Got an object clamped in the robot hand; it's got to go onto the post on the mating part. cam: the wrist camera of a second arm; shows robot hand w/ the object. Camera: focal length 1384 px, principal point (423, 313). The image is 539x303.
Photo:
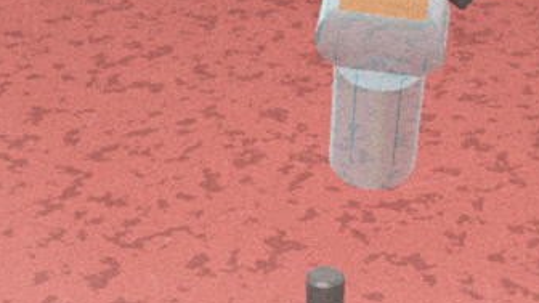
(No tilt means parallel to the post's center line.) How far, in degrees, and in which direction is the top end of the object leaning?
2° to the right

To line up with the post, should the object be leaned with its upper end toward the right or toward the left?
Its upper end should be leaned toward the left.

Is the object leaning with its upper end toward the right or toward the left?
Its upper end is leaning toward the right.

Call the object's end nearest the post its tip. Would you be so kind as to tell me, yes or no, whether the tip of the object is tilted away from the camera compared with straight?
Yes

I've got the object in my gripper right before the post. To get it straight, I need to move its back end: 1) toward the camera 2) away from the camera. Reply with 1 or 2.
2

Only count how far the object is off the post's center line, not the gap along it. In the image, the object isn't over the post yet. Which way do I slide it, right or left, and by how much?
Left, 8.0 mm

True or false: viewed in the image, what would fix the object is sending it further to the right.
False

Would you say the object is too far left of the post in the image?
No
